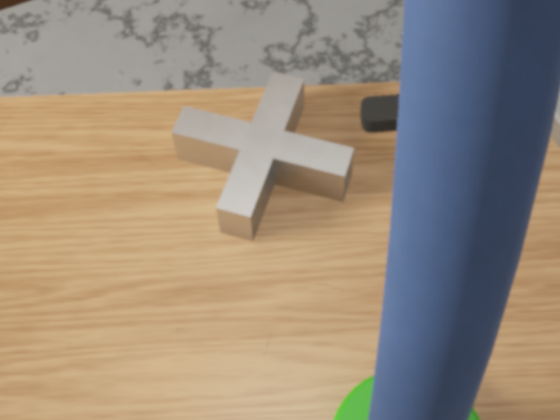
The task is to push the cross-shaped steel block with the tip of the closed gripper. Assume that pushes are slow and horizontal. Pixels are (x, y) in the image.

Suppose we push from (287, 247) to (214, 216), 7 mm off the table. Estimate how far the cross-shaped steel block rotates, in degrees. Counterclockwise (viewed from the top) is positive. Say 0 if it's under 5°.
-34
